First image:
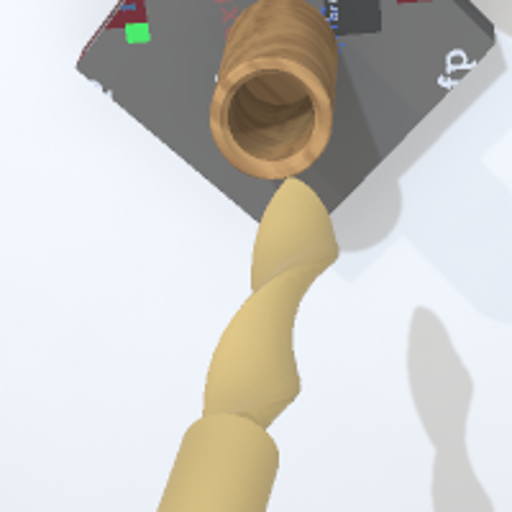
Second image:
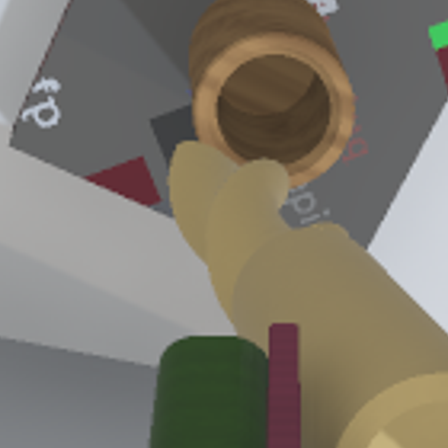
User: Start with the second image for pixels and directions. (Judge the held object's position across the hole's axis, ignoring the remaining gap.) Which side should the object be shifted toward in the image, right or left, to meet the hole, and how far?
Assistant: Right, 8 mm
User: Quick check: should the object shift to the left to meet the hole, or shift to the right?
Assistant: It should shift to the right.
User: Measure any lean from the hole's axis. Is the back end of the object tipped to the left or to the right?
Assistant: right
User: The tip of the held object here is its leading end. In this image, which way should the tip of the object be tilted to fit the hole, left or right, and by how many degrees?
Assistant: Right, 7 degrees
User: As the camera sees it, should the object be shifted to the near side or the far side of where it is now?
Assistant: the far side
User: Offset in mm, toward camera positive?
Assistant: 1 mm
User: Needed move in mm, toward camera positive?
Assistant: -1 mm
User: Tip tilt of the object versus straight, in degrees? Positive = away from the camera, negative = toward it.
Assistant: +7°
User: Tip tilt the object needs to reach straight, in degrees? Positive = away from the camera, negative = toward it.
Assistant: -7°
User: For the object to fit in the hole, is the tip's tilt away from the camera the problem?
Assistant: Yes
